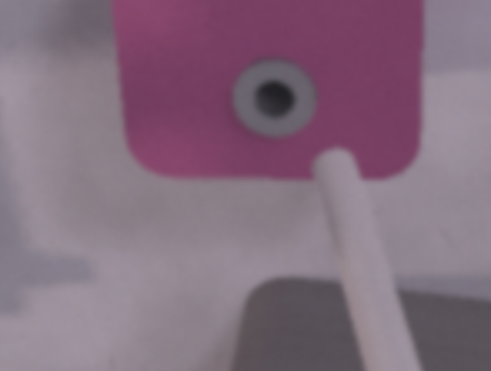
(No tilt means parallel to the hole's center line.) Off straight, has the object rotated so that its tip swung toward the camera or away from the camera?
Toward the camera
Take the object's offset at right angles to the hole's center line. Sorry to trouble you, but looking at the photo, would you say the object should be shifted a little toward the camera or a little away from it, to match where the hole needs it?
toward
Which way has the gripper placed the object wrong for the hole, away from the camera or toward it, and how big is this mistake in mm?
Away from the camera, 1 mm.
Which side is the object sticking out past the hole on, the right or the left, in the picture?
right
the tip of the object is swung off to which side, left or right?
left
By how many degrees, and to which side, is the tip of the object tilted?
16° to the left
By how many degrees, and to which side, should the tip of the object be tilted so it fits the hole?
16° to the right
